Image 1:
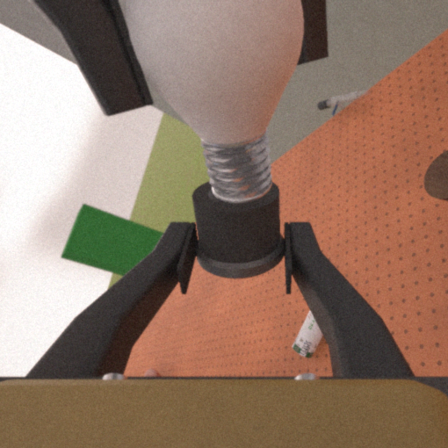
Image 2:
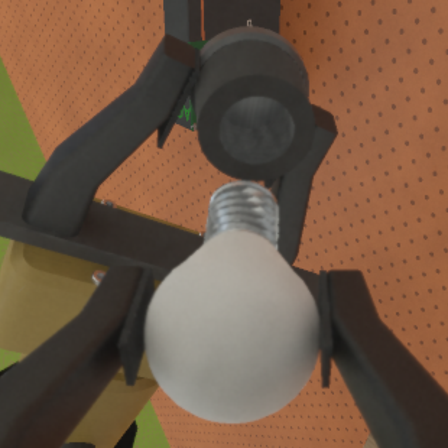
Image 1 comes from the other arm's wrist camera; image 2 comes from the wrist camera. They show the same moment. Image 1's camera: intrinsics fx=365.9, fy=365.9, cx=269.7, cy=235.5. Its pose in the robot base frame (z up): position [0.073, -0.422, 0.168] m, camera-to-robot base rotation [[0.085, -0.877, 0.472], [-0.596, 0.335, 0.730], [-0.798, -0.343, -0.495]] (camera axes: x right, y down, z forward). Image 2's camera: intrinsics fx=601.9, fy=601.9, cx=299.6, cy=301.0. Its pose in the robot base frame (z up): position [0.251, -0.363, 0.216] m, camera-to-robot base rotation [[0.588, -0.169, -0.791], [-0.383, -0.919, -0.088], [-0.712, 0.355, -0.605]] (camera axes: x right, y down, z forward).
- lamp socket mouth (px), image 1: (236, 191)
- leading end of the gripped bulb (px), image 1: (242, 186)
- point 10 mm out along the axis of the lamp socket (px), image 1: (233, 161)
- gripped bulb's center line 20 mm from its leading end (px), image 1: (230, 115)
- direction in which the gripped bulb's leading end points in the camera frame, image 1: [0.09, 0.76, 0.65]
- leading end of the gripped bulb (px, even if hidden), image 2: (244, 205)
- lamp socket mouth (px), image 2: (257, 131)
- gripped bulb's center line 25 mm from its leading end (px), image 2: (237, 285)
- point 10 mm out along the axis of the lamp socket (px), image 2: (261, 154)
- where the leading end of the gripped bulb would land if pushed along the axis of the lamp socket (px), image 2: (241, 185)
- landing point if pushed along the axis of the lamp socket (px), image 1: (244, 213)

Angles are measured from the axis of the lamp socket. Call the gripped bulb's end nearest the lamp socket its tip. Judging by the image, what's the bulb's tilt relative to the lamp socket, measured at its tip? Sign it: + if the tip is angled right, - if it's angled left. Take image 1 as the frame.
4°

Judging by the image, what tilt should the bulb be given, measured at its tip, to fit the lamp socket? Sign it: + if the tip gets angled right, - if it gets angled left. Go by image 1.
-4°

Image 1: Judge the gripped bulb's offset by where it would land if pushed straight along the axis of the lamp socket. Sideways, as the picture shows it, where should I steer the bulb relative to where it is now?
Further left

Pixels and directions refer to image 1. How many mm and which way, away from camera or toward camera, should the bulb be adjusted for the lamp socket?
15 mm away from the camera.

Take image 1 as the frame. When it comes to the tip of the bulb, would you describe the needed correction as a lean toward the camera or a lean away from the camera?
Toward

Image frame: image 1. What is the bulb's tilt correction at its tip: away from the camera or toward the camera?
The tip needs 9° toward the camera.
